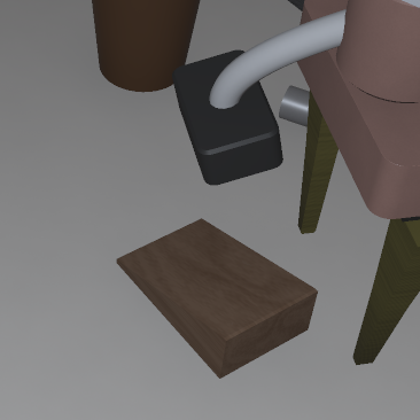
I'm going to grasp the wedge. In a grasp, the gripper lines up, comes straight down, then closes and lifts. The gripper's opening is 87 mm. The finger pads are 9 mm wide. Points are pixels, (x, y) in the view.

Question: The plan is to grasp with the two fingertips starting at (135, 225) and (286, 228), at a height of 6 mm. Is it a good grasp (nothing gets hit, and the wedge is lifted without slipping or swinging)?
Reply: No.
